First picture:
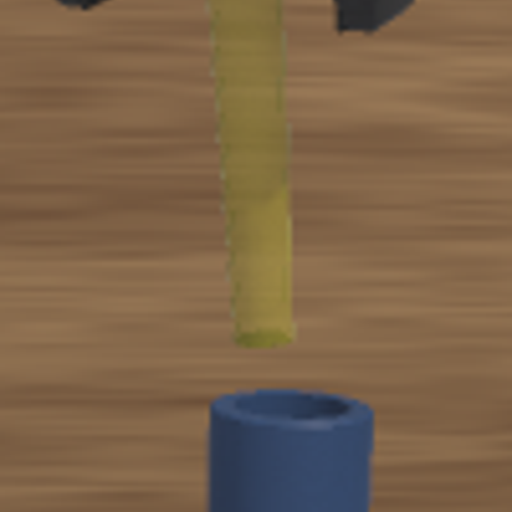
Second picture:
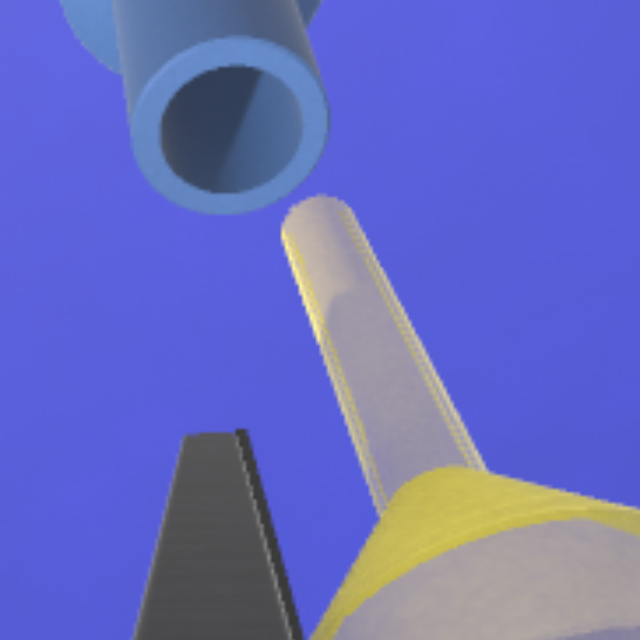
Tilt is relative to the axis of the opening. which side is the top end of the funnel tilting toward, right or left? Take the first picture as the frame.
left
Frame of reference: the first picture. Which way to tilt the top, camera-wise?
Away from the camera.
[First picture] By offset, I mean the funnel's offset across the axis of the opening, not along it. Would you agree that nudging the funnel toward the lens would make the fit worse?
No
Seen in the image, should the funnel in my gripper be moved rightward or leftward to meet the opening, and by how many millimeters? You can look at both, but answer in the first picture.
Rightward, 4 mm
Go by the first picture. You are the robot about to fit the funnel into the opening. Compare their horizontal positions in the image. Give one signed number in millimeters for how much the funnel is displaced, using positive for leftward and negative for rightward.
+4 mm
